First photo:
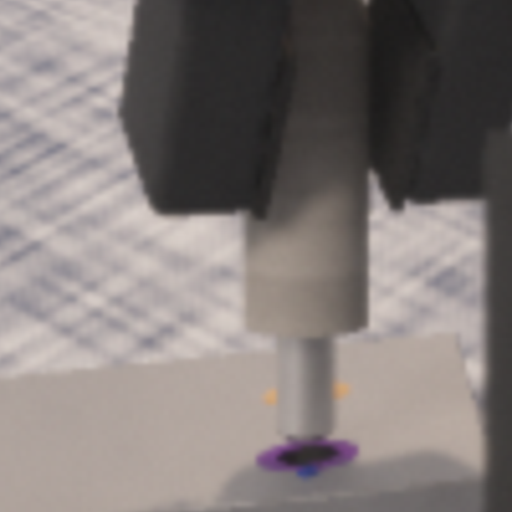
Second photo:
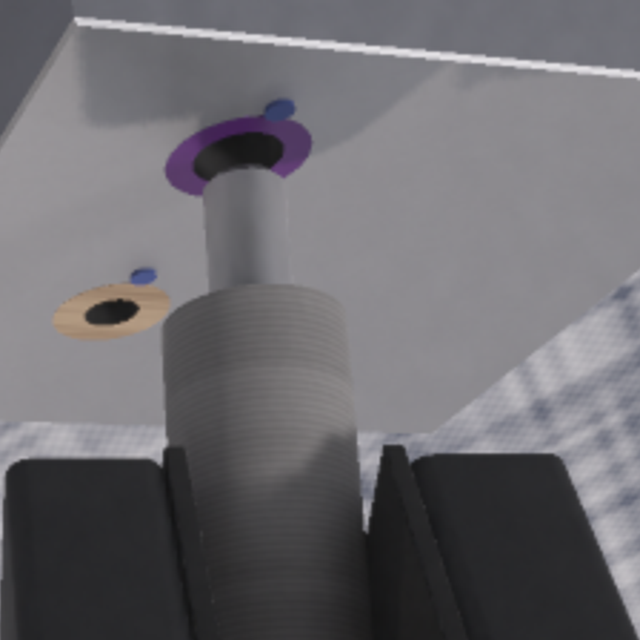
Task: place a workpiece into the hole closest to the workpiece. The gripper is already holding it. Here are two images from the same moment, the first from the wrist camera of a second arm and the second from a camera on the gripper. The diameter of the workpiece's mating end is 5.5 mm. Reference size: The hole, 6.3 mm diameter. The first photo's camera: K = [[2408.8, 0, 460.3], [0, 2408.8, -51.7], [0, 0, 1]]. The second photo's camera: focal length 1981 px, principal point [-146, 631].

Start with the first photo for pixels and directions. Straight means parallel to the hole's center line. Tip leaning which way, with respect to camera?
Toward the camera.
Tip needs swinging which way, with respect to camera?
Away from the camera.
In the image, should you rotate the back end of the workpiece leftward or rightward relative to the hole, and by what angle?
Leftward, 5°
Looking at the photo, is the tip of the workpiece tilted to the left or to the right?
To the left.
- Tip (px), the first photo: [305, 438]
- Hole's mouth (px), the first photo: [307, 455]
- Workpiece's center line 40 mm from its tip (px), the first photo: [307, 22]
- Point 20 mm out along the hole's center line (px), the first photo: [289, 251]
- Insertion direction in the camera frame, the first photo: [0.08, 0.99, 0.09]
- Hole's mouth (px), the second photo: [238, 157]
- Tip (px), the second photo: [243, 179]
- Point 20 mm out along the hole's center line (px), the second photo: [288, 425]
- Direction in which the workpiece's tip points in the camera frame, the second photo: [0.00, -0.95, 0.30]
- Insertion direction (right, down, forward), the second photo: [-0.10, -0.94, 0.32]
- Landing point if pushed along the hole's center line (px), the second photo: [239, 157]
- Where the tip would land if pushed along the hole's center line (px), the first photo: [307, 455]
